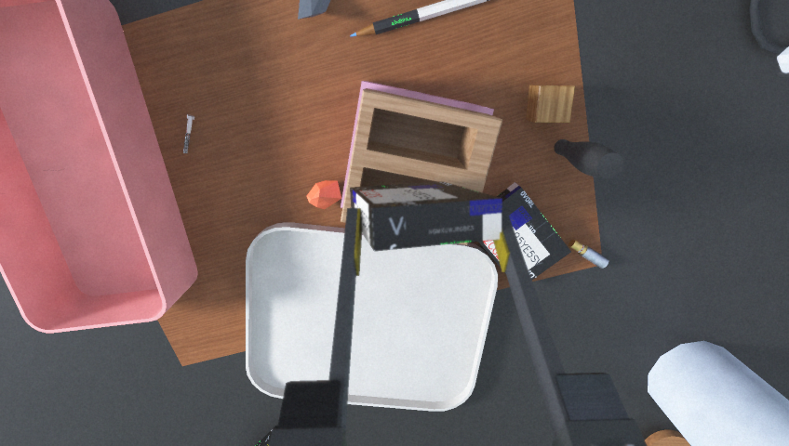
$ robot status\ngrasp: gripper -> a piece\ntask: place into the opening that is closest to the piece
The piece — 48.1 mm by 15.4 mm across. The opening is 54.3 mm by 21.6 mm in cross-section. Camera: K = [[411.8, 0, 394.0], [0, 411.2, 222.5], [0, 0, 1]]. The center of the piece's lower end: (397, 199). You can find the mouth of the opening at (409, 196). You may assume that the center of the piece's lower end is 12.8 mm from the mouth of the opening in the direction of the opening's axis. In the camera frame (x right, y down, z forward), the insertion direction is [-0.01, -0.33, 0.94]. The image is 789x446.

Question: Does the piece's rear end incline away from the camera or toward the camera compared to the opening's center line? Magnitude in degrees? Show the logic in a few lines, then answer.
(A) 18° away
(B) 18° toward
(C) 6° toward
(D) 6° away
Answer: Leading end at (397, 199)
50 mm back along its center line: (426, 216)
If it were straight, that would be at (400, 233)
The difference has a component of 12.7 px toward the camera
At about 2.38 px/mm, that's 12.7 / 2.38 = 5.3 mm
Its rear end leans asin(5.3 / 50) = 6° that way, so its leading end points away from the camera
Answer: C

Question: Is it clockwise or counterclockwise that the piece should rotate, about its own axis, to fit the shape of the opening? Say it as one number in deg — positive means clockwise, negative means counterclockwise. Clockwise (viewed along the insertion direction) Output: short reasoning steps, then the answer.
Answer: Across its leading end, its midline runs from (397, 184) to (398, 214)
Matched to the opening, that would run from (400, 184) to (395, 213)
So it's rolled about 13° counterclockwise
Answer: 13

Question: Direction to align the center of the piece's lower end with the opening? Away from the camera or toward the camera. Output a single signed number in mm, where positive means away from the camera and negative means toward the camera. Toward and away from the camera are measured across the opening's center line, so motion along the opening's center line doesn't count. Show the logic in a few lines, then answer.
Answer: Leading end at (397, 199), opening at (409, 196)
Gap along the axis ≈ 12.8 mm
Pushed straight in, it lands at (397, 192)
Its miss has a component of 4.9 px toward the camera
Scale that way ≈ 1.79 px/mm
Offset = 4.9 / 1.79 = 2.7 mm
Answer: 2.7

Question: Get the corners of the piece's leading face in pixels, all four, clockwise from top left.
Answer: (349, 187), (442, 181), (442, 210), (351, 217)

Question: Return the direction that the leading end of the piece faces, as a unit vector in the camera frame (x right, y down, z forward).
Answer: [-0.22, -0.19, 0.96]

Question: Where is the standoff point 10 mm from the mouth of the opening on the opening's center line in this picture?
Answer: (410, 201)

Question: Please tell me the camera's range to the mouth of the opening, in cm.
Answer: 22.3 cm

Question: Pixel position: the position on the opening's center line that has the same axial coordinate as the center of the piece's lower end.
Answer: (410, 202)
